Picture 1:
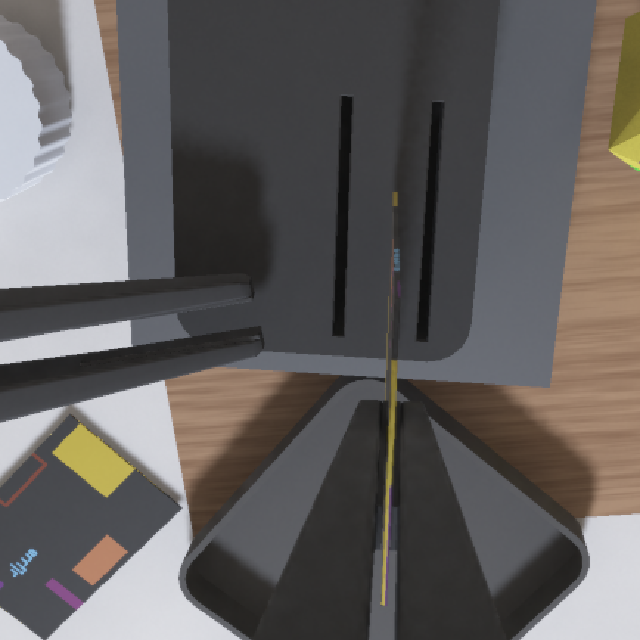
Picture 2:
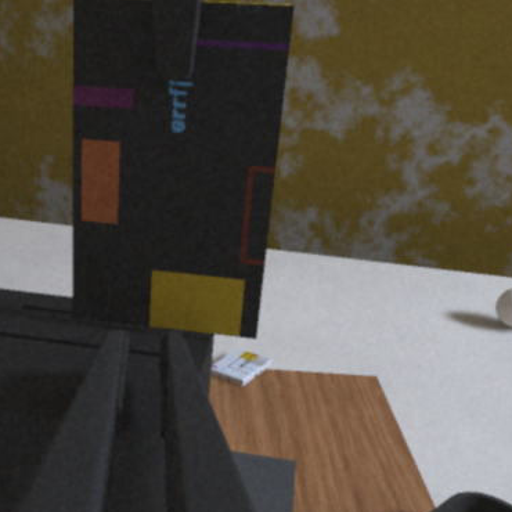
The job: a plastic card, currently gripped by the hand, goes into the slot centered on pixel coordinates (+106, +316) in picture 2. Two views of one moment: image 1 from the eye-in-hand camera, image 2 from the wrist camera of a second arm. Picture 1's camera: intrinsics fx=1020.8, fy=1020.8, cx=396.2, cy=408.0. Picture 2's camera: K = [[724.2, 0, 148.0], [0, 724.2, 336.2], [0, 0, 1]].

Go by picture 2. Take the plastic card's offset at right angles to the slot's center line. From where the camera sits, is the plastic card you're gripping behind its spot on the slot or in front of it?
In front
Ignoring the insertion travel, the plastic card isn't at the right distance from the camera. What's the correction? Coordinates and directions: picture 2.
Move it farther from the camera.
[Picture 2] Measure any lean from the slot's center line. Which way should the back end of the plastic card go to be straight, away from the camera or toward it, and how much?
Toward the camera, 2.0 degrees.
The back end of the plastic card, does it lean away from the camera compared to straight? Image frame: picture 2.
Yes
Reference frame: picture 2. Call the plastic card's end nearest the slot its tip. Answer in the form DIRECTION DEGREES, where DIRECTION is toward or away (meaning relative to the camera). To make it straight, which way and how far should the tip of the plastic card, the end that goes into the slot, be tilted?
away 2.0
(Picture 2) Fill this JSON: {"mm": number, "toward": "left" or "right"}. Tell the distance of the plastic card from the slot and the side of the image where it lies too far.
{"mm": 16.8, "toward": "right"}
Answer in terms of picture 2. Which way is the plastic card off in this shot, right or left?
It's off to the right.
